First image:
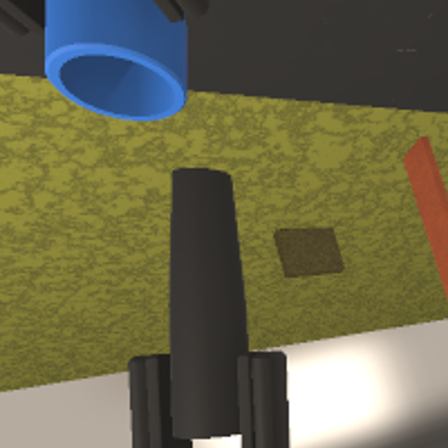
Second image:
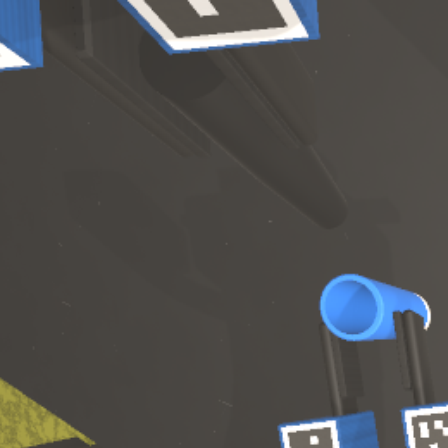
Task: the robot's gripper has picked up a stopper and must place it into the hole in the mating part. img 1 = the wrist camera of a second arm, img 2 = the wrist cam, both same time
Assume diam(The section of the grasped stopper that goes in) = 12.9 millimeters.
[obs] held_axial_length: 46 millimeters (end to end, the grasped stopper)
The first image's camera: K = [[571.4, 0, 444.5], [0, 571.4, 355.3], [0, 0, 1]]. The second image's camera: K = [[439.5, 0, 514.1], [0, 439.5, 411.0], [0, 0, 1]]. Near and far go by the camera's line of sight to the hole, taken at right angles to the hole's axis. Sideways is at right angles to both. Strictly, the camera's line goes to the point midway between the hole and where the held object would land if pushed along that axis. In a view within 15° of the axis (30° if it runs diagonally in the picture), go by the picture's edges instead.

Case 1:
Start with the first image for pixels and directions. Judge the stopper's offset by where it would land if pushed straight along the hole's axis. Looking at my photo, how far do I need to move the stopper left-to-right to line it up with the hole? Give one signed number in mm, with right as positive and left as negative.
-11 mm
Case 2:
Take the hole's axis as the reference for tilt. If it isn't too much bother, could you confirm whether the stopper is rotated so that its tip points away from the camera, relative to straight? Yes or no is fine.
No
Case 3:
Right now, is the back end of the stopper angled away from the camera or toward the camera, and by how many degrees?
Away from the camera, 11 degrees
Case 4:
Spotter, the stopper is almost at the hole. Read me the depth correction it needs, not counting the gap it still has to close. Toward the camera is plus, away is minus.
+21 mm
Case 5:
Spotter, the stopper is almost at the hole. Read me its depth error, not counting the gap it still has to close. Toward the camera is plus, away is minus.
-21 mm
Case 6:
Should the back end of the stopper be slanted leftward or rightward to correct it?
It should be slanted leftward.
